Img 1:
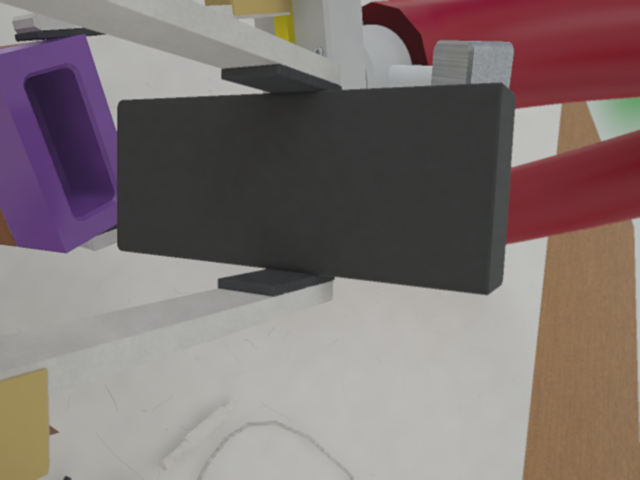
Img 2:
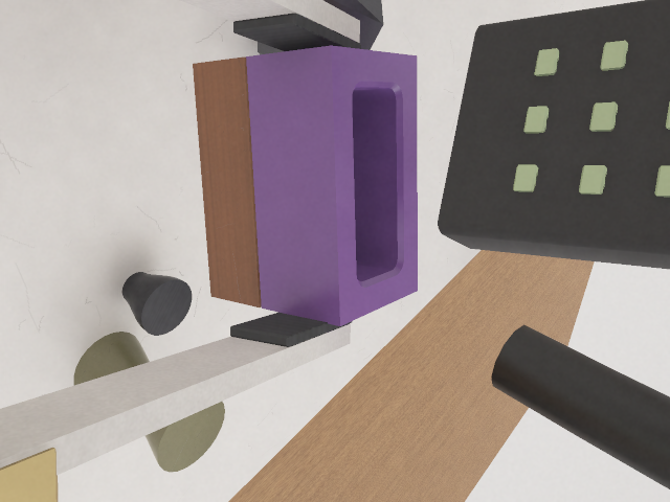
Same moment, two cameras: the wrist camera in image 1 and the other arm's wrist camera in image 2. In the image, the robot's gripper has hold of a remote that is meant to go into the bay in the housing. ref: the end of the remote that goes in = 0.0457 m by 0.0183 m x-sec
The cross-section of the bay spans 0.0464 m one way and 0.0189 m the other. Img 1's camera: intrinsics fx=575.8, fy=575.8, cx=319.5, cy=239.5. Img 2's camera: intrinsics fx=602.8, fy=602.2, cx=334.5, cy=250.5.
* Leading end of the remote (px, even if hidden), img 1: [138, 177]
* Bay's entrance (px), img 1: [75, 143]
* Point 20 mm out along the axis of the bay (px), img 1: [118, 143]
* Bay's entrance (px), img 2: [380, 184]
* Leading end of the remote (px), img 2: [474, 139]
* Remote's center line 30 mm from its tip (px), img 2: [622, 136]
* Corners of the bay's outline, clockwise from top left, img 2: [355, 86], [400, 87], [401, 268], [359, 284]
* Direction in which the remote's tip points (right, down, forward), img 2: [-0.77, -0.10, 0.63]
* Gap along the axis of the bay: 24.4 mm
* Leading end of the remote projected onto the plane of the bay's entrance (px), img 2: [380, 140]
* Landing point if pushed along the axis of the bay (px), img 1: [85, 175]

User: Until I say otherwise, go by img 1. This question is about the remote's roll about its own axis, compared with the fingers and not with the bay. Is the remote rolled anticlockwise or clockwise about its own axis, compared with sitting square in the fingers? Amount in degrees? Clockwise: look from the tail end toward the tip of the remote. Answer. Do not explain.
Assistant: 0°

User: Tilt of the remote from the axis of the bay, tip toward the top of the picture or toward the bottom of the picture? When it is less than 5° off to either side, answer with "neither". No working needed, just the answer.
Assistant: neither

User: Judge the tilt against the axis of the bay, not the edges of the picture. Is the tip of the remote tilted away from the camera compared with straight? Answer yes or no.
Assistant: no

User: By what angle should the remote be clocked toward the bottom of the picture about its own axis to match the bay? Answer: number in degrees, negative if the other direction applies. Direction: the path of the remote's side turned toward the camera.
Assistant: 23

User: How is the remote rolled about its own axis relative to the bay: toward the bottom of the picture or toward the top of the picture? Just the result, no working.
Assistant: Up

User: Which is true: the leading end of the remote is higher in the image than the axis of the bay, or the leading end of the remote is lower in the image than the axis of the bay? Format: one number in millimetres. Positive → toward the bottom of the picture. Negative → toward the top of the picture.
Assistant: 10.2

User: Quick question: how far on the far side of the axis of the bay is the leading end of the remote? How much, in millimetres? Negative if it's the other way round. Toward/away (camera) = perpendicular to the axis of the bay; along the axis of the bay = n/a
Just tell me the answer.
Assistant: 3.3

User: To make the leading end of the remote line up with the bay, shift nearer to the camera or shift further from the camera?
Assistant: Nearer
